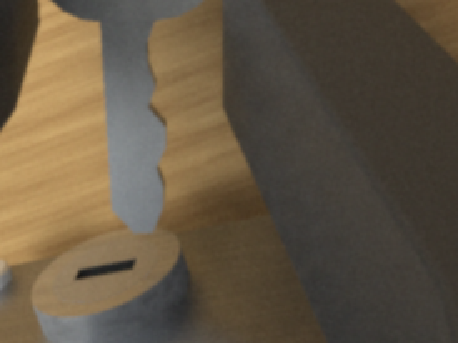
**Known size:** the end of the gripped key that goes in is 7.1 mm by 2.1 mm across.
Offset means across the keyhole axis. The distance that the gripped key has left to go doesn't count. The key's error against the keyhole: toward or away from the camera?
Toward
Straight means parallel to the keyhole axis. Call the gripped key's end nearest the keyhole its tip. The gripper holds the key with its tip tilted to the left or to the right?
The tip is tilted to the left.
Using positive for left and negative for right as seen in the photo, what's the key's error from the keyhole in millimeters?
-5.8 mm
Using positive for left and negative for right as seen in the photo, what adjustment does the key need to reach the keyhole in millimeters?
+5.8 mm
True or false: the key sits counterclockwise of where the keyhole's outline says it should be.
True.
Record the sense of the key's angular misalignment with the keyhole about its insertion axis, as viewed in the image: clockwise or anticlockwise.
anticlockwise
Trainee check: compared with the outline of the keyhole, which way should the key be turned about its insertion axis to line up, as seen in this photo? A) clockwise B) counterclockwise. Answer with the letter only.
A
